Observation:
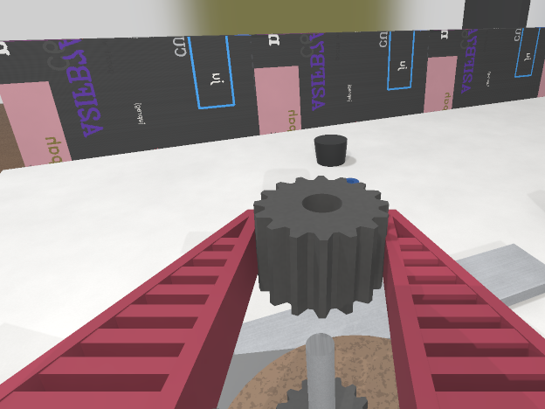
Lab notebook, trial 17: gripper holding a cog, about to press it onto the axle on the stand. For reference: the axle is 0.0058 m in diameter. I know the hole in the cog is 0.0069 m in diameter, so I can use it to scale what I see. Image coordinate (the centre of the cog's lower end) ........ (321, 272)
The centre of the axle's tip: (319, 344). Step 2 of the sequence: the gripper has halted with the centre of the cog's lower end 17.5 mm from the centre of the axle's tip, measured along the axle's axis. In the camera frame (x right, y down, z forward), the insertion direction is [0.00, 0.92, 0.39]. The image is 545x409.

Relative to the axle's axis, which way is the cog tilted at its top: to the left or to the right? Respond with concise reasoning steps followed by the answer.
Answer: Lower end at (321, 272)
10 mm back along its center line: (321, 225)
If it were straight, that would be at (319, 224)
The difference has a component of 2.3 px to the right
At about 5.78 px/mm, that's 2.3 / 5.78 = 0.4 mm
Its top leans asin(0.4 / 10) = 2° that way, so its lower end points to the left
Answer: Right
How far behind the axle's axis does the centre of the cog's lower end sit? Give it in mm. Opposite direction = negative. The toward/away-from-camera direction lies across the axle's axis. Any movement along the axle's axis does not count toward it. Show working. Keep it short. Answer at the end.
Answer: Lower end at (321, 272), axle at (319, 344)
Gap along the axis ≈ 17.5 mm
Pushed straight on, it lands at (323, 343)
Its miss has a component of 0.5 px away from the viewer
Scale that way ≈ 4.0 px/mm
Offset = 0.5 / 4.0 = 0.1 mm
Answer: 0.1
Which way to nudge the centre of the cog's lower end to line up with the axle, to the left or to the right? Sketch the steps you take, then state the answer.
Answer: Lower end at (321, 272), axle at (319, 344)
Gap along the axis ≈ 17.5 mm
Pushed straight on, it lands at (323, 343)
Its miss has a component of 3.3 px to the right
Scale that way ≈ 4.99 px/mm
Offset = 3.3 / 4.99 = 0.7 mm
Answer: Left
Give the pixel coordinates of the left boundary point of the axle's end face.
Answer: (305, 345)
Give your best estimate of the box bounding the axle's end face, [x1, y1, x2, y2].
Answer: [305, 333, 334, 356]
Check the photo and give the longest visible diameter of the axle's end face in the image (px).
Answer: 29
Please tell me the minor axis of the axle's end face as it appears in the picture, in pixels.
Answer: 23
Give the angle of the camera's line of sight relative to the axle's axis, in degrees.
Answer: 43
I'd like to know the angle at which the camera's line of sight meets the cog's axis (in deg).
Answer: 52
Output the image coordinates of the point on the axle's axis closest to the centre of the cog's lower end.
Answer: (317, 272)
